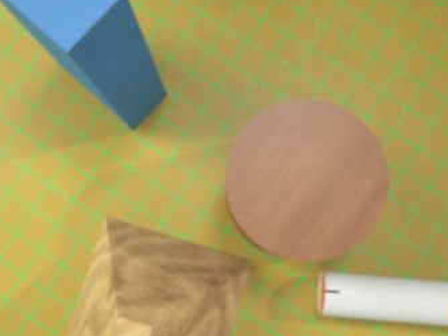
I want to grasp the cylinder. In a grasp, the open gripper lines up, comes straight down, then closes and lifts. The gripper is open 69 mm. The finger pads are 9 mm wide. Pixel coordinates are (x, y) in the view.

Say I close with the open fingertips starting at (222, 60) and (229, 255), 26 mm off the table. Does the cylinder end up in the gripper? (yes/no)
no
